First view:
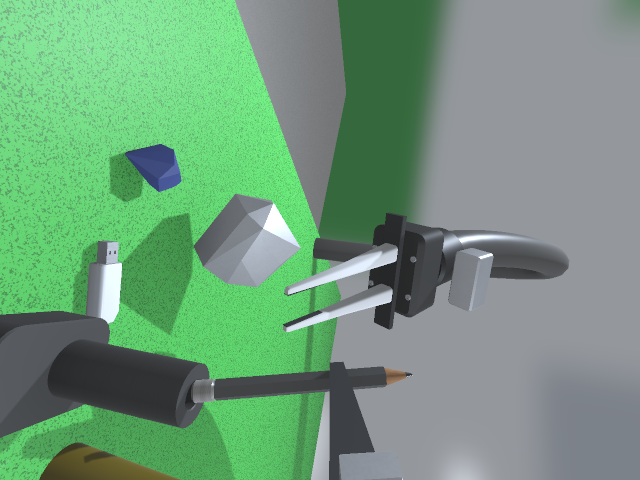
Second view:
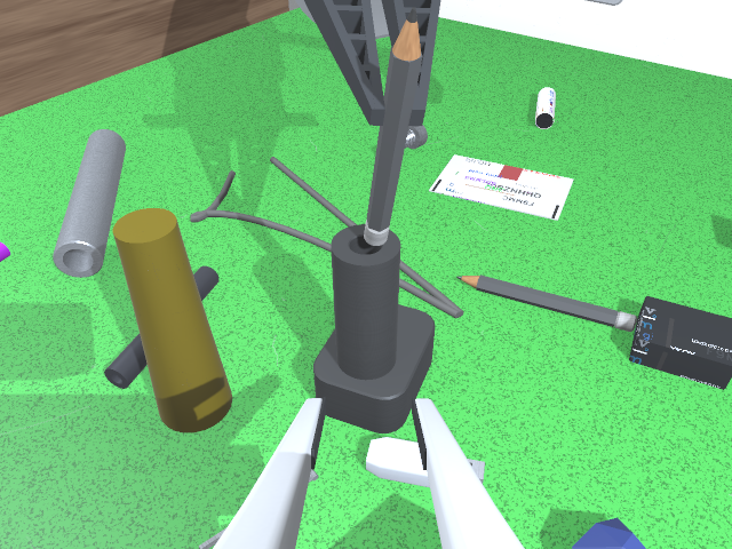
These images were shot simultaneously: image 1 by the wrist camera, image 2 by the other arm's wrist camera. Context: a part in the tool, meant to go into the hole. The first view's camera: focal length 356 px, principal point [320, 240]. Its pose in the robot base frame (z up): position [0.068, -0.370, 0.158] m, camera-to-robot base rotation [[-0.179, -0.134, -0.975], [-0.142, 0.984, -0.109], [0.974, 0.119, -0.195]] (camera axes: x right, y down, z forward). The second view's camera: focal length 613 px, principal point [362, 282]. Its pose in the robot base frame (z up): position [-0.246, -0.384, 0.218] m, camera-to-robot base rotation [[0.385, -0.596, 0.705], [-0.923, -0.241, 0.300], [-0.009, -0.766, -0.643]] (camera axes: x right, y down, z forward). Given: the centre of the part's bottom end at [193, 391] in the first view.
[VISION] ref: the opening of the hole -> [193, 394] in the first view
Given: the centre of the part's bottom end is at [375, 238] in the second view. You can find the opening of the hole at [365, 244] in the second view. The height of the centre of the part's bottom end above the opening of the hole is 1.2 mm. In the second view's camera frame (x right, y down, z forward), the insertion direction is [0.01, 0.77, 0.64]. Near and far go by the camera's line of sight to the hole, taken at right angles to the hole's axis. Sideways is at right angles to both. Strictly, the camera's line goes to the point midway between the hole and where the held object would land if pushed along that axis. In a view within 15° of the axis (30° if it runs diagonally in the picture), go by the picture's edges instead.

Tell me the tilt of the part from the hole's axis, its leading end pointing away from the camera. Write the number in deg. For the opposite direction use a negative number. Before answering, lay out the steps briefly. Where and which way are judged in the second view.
If it were straight, the part would be seen about 54° from end-on
It's seen about 37° from end-on
Its back end leans 54 - 37 = 17° towards the camera, so its leading end points away from the camera
Answer: 17
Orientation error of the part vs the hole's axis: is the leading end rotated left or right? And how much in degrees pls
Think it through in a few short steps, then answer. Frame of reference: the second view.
Leading end at [375, 238]
50 mm back along its center line: [392, 138]
If it were straight, that would be at [376, 109]
The difference has a component of 15.3 px right
At about 3.24 px/mm, that's 15.3 / 3.24 = 4.7 mm
Its back end leans asin(4.7 / 50) = 5° that way, so its leading end points left
Answer: 5° left
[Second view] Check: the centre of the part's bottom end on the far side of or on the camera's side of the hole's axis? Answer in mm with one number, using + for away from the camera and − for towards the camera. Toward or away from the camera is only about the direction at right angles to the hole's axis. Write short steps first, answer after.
The second view: leading end at [375, 238], hole at [365, 244]
The first view: leading end at [193, 391], hole at [193, 394]
Let g be the gap along the axis, d the offset away from the second view's camera, and s the offset to the right in the second view
s ≈ 3.5 mm
In the second view it looks 2.2 mm out along the axis: 0.8 g + 0.59 d - 0.01 s = 2.2
In the first view it looks -0.6 mm out along the axis: 0.9 g - 0.31 d - 0.29 s = -0.6
Solving: g = 1.2 mm, d = 2.2 mm
Answer: 2.2
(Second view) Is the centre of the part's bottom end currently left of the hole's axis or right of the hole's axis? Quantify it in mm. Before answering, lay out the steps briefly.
Leading end at [375, 238], hole at [365, 244]
Gap along the axis ≈ 1.2 mm
Pushed straight in, it lands at [375, 240]
Its miss has a component of 9.6 px right
Scale that way ≈ 2.71 px/mm
Offset = 9.6 / 2.71 = 3.5 mm
Answer: 3.5 mm right
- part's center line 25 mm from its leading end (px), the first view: [254, 386]
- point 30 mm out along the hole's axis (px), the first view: [260, 409]
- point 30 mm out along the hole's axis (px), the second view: [365, 172]
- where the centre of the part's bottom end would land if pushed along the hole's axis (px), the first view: [190, 391]
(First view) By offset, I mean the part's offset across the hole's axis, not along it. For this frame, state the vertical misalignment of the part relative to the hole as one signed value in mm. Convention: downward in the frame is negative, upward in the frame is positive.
+1.2 mm
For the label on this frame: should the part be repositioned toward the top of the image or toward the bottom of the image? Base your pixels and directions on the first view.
Bottom
